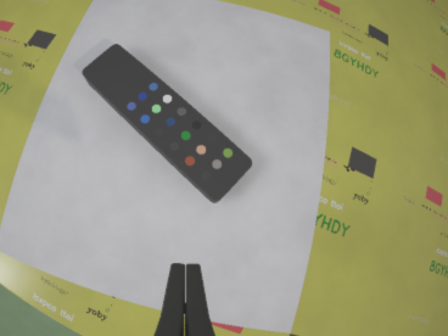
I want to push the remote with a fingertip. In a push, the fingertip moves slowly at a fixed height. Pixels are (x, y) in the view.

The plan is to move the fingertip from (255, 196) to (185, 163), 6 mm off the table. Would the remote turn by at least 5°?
Yes
